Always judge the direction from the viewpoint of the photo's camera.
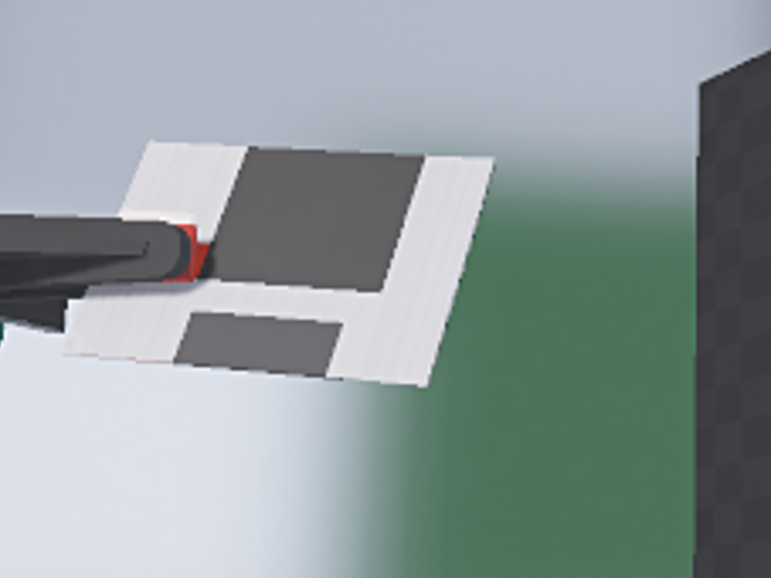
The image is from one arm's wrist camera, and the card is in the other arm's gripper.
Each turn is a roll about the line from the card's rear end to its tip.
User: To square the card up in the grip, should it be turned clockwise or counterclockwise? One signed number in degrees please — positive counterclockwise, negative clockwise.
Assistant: 18
